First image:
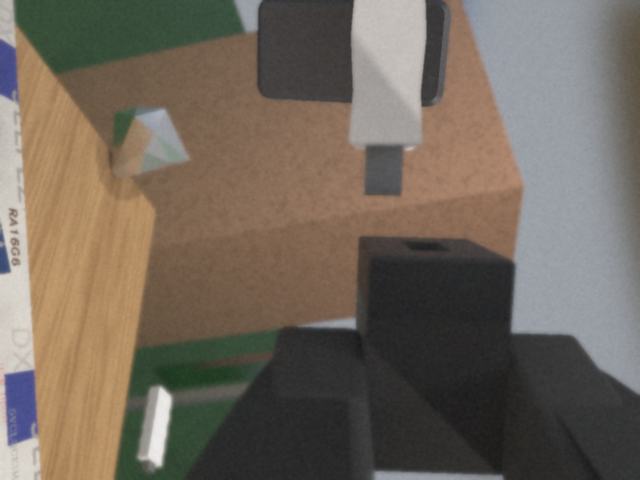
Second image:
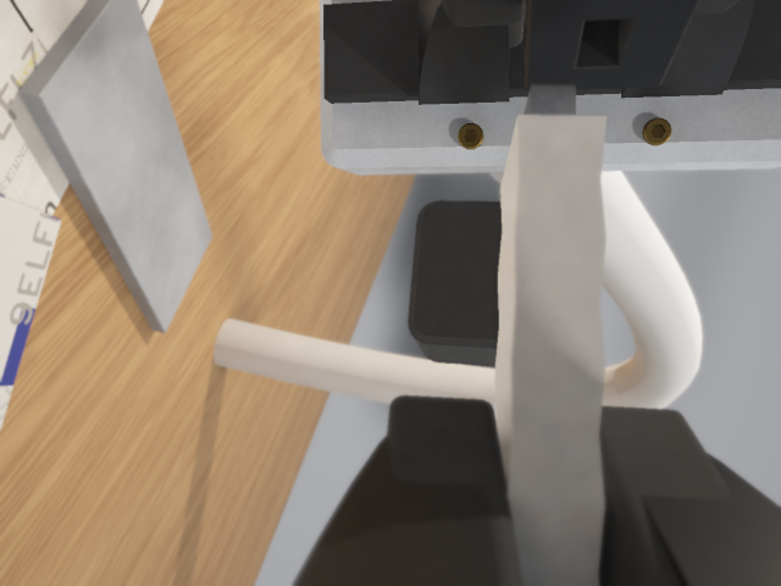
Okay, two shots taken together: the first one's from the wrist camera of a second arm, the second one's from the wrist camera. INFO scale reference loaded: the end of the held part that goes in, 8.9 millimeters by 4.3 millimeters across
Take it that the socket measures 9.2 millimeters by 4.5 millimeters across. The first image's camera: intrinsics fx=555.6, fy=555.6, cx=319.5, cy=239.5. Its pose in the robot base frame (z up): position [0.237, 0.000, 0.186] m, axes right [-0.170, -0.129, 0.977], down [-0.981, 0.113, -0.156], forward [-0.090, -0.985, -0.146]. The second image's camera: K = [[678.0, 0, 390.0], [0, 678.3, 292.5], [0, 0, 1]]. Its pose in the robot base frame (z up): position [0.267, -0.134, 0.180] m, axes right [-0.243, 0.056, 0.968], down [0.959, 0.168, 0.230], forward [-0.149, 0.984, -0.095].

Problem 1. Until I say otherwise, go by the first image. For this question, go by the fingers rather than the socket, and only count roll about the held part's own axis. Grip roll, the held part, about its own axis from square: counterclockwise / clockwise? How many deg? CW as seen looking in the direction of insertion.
3 degrees counterclockwise
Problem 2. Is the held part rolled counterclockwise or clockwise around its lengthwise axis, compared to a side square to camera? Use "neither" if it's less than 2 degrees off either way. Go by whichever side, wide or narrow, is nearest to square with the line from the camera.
neither
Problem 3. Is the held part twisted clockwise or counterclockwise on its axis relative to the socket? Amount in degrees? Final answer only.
5 degrees clockwise
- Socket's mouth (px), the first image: [425, 245]
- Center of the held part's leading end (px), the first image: [382, 194]
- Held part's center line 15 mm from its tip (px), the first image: [386, 67]
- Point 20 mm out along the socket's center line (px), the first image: [434, 79]
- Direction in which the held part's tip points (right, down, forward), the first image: [-0.02, 0.99, 0.13]
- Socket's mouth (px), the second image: [602, 45]
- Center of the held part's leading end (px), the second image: [546, 103]
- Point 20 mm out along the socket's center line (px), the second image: [604, 236]
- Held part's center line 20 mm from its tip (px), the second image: [542, 297]
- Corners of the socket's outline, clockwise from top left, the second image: [584, 21], [634, 19], [618, 66], [575, 68]
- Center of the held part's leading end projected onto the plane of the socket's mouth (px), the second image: [547, 47]
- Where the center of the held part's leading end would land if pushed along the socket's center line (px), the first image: [380, 244]
